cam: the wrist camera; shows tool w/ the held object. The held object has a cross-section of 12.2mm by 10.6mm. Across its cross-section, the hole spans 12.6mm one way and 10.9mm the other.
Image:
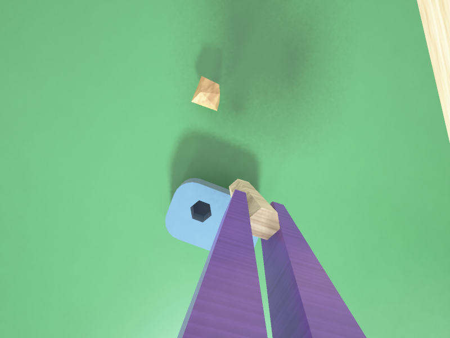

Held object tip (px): [239, 190]
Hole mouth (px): [200, 211]
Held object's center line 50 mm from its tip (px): [261, 219]
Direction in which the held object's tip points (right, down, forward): [-0.11, -0.16, 0.98]
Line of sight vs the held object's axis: 16°

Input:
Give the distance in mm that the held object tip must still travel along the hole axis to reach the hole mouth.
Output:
Hard to tell from nearly end-on: probably 4 to 24 mm. A side view would settle it.
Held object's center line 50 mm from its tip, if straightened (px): [249, 209]
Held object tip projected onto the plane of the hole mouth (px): [238, 187]
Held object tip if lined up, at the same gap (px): [199, 215]

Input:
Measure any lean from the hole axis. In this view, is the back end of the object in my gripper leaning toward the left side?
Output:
No

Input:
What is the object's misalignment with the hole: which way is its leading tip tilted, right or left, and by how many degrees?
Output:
Left, 5 degrees

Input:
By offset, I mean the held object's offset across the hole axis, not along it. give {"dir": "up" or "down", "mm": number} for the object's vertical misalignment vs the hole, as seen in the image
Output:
{"dir": "up", "mm": 13.4}

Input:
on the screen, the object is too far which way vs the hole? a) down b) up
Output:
b

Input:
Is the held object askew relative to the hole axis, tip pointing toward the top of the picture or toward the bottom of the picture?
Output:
Up

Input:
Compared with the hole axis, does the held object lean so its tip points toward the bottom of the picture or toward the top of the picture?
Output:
Up
